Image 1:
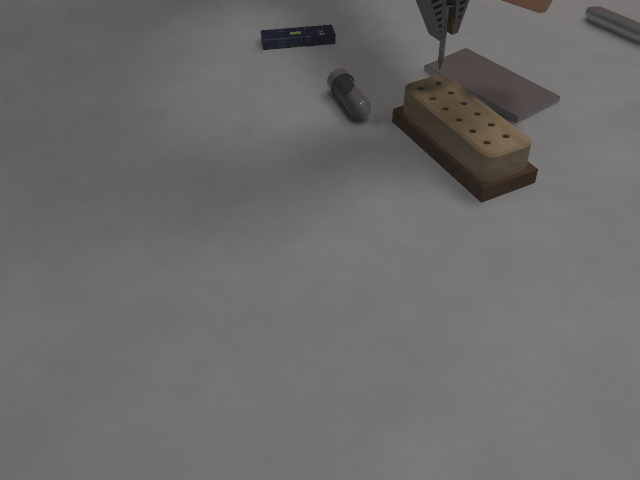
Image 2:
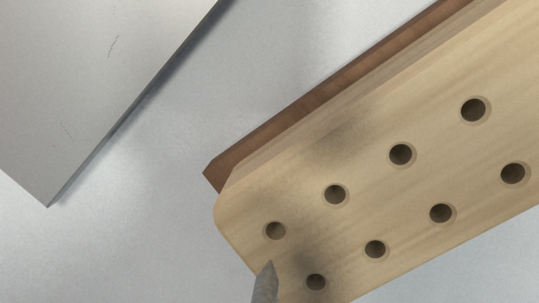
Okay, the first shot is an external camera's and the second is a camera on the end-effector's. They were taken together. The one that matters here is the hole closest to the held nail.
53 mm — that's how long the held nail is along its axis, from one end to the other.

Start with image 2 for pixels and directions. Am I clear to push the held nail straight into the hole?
Yes. It's lined up and straight, so slide it straight in.
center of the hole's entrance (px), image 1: (438, 82)
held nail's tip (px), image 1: (439, 69)
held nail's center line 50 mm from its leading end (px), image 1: (446, 6)
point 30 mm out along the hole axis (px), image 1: (442, 47)
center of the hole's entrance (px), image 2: (275, 232)
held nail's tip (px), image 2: (270, 261)
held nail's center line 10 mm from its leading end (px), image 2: (265, 293)
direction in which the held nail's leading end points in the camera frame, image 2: [0.11, -0.28, 0.95]
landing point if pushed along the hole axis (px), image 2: (274, 232)
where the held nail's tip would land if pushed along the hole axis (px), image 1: (438, 82)
